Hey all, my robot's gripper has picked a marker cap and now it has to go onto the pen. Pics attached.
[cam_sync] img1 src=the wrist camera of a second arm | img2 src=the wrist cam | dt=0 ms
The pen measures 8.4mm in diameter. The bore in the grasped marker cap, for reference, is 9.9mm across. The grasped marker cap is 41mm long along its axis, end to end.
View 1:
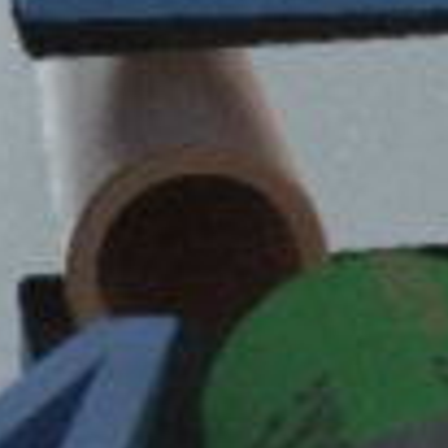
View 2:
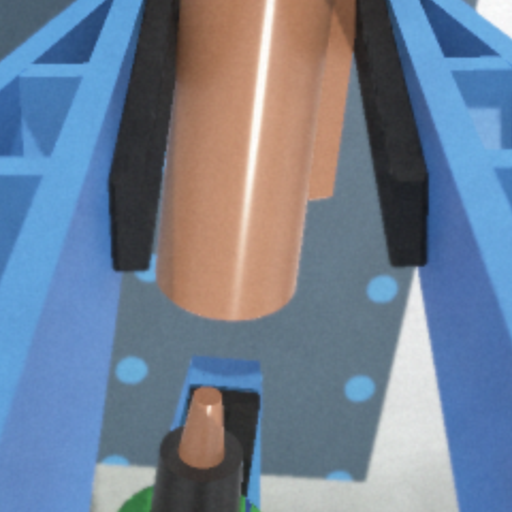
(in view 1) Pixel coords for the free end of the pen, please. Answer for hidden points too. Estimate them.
(334, 310)
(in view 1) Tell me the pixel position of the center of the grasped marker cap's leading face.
(199, 273)
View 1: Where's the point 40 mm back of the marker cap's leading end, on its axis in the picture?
(143, 77)
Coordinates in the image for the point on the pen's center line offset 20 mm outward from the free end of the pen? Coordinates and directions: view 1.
(285, 191)
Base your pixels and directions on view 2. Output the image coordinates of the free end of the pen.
(207, 396)
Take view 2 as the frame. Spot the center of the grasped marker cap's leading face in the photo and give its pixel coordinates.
(225, 279)
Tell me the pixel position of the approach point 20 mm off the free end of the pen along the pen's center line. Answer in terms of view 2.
(229, 200)
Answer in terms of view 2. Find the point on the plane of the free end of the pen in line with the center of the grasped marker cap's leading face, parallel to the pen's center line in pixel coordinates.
(216, 357)
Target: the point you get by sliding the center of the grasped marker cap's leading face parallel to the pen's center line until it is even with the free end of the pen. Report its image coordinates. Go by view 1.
(214, 329)
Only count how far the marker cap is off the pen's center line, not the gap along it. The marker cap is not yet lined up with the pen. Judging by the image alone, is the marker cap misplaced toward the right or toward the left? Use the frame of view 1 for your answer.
Toward the left
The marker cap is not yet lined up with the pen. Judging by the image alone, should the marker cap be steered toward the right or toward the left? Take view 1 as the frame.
Toward the right
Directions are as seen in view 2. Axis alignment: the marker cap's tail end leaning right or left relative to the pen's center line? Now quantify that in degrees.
0 degrees
